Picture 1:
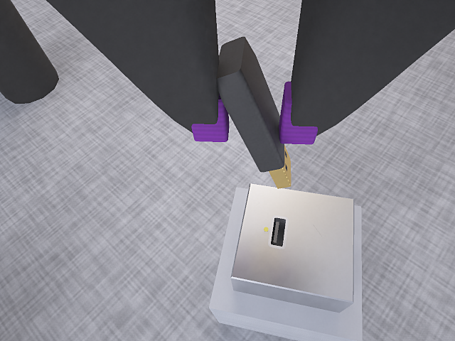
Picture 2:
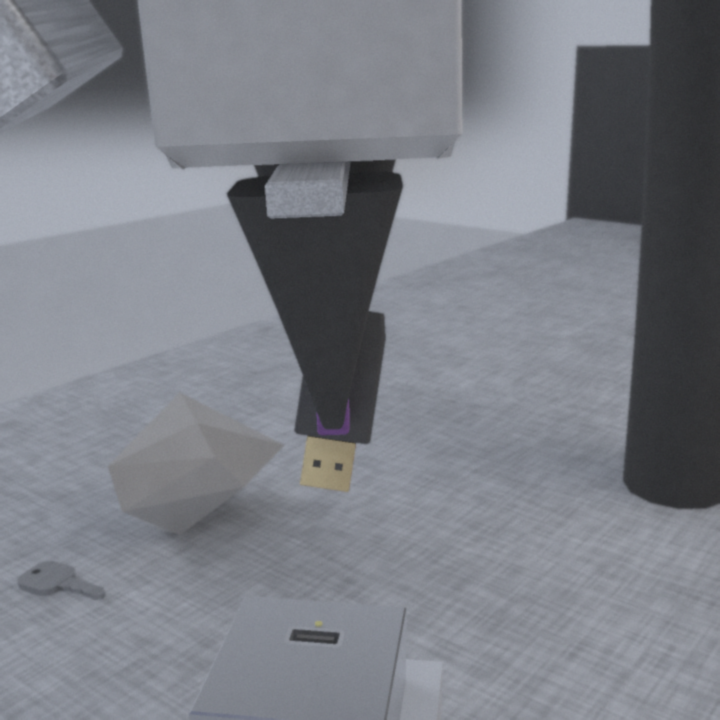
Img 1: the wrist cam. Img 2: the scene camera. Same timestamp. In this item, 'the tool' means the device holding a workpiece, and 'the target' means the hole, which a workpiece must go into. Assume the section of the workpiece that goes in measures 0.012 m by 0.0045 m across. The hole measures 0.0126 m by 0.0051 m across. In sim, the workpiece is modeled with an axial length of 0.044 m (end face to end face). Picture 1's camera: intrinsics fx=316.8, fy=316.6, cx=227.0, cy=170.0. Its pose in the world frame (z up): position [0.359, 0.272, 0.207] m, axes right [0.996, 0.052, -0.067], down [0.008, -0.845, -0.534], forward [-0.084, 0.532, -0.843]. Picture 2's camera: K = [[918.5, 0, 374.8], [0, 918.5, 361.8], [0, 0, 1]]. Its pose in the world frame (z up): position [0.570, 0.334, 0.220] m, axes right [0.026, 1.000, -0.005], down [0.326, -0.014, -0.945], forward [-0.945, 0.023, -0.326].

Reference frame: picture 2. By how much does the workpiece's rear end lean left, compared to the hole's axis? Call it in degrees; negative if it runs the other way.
-10

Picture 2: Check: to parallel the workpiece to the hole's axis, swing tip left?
No

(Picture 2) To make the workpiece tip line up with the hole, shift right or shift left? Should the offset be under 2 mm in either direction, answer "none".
Left

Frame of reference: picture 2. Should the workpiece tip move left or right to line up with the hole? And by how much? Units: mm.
Left, 4 mm

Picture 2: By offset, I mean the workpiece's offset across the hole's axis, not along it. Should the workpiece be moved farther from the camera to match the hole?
No

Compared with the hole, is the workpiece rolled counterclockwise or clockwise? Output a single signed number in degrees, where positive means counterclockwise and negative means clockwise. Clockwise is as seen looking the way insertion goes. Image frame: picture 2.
8

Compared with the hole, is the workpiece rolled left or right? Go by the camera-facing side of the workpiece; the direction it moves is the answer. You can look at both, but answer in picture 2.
Right

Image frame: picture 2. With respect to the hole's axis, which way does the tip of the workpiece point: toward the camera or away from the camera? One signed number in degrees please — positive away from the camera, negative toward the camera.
-21

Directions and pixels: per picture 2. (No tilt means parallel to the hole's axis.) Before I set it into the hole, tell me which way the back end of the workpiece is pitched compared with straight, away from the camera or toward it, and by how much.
Away from the camera by 21°
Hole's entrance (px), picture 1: [278, 231]
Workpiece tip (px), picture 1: [284, 173]
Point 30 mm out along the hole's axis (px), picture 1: [284, 199]
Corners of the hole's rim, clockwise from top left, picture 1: [274, 217], [286, 219], [282, 246], [270, 244]
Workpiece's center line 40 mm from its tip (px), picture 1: [236, 70]
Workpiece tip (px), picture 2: [324, 487]
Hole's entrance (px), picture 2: [314, 636]
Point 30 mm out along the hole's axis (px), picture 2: [311, 533]
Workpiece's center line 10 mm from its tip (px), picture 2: [330, 446]
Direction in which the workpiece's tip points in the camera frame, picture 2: [-0.15, 0.99, -0.04]
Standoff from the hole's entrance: 42 mm
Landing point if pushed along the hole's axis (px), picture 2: [328, 634]
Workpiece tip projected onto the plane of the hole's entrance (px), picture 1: [276, 224]

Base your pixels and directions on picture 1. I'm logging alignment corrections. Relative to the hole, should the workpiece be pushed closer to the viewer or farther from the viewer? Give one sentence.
It should be pushed closer to the viewer.

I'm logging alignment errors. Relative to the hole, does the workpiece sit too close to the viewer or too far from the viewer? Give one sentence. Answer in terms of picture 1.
It sits too far from the viewer.

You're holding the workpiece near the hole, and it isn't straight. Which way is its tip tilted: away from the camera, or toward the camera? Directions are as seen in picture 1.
toward

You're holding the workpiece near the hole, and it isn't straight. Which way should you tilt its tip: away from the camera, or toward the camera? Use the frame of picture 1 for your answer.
away
